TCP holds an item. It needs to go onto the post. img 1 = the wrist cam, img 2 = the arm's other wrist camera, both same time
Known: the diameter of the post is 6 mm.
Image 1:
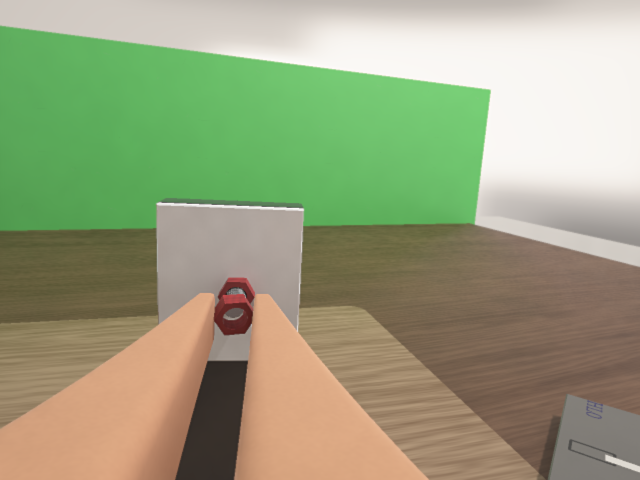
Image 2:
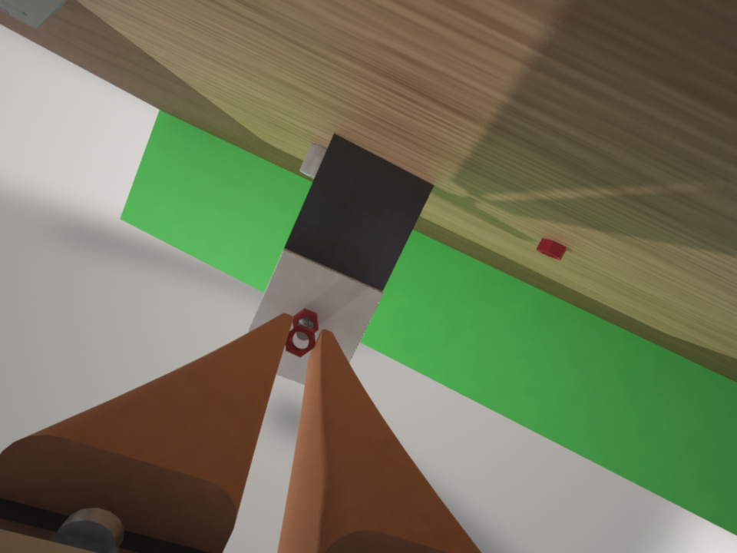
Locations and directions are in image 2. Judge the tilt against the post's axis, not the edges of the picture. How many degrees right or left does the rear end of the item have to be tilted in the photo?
10.0° right.
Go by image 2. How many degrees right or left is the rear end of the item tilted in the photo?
10.0° left.
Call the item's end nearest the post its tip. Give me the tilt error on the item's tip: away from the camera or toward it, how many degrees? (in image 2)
Away from the camera, 11.7°
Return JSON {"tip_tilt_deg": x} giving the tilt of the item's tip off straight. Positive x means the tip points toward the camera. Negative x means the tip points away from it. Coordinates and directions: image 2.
{"tip_tilt_deg": -11.7}
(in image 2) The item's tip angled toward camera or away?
away
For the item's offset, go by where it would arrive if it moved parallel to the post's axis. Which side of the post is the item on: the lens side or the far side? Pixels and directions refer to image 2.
the far side
